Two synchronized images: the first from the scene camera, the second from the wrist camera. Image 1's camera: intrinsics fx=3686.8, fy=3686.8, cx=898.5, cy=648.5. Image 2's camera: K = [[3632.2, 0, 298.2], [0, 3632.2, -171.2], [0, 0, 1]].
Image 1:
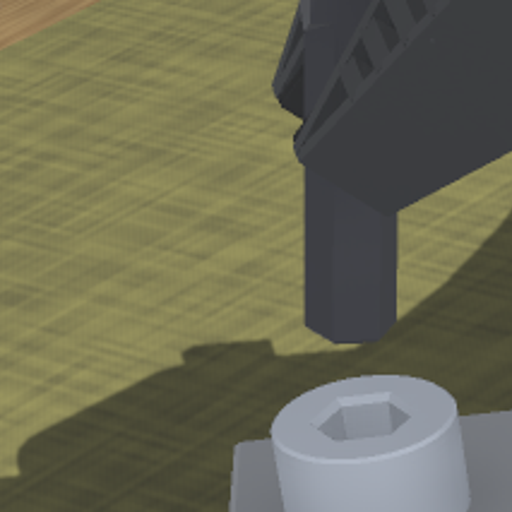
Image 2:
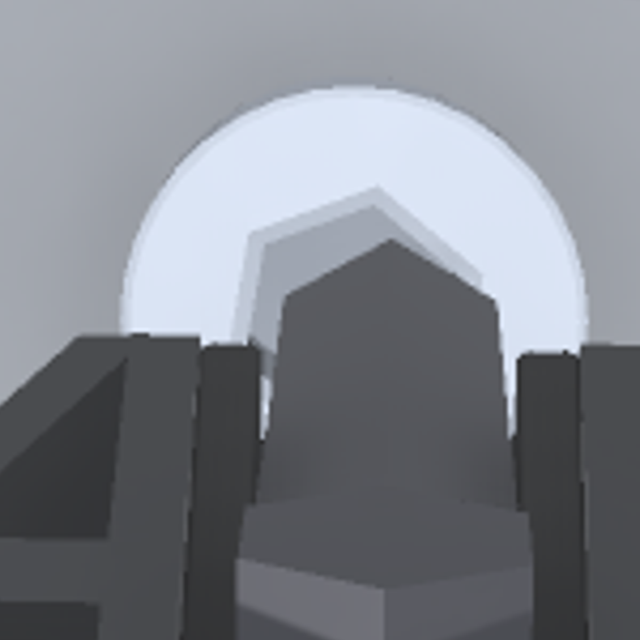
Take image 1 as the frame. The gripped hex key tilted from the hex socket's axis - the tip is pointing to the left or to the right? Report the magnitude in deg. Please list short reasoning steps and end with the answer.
Tip at [350, 328]
30 mm back along its center line: [351, 63]
If it were straight, that would be at [307, 65]
The difference has a component of 44.5 px to the right
At about 9.83 px/mm, that's 44.5 / 9.83 = 4.5 mm
Its rear end leans asin(4.5 / 30) = 9° that way, so its tip points to the left
So: 9 degrees left
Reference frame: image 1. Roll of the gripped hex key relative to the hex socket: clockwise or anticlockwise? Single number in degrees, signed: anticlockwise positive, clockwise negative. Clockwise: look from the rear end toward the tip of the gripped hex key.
9
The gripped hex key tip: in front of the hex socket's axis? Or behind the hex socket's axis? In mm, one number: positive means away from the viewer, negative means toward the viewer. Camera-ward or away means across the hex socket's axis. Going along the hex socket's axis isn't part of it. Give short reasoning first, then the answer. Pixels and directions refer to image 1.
Tip at [350, 328], hex socket at [363, 416]
Gap along the axis ≈ 9.9 mm
Pushed straight in, it lands at [364, 410]
Its miss has a component of 5.6 px away from the viewer
Scale that way ≈ 4.18 px/mm
Offset = 5.6 / 4.18 = 1.3 mm
So: 1.3
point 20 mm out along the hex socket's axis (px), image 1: [335, 247]
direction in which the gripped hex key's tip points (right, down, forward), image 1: [-0.08, 0.86, 0.50]
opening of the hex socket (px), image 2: [354, 321]
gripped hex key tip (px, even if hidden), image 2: [389, 354]
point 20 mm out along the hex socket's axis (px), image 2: [360, 377]
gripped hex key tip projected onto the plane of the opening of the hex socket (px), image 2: [384, 328]
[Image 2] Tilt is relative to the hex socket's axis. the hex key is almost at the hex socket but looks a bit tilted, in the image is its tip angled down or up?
its tip is angled up.
